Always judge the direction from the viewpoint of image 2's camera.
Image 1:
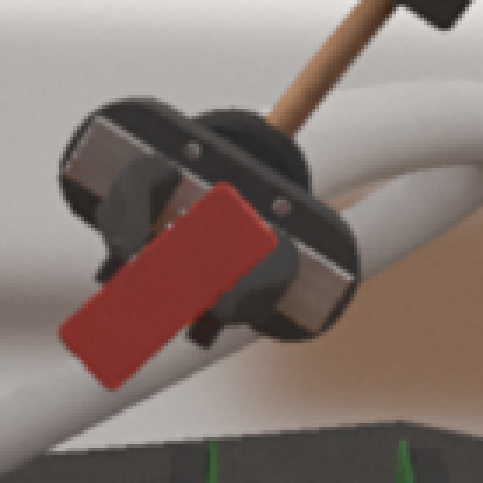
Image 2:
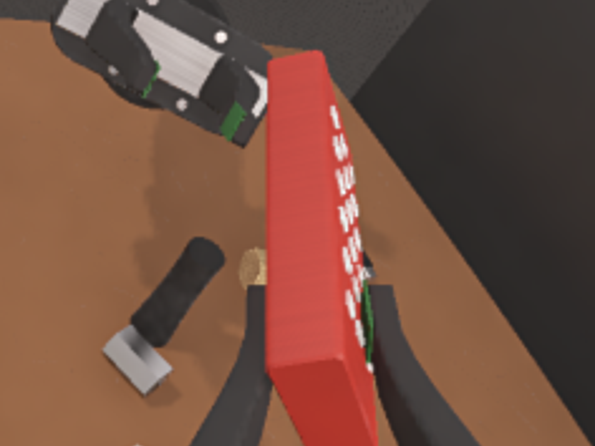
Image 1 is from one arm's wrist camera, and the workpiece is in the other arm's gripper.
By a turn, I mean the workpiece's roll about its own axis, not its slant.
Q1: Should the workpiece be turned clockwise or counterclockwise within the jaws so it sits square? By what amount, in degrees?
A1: clockwise, 15 degrees

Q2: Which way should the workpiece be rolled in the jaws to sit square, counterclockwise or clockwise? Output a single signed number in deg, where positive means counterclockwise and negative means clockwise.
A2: -15
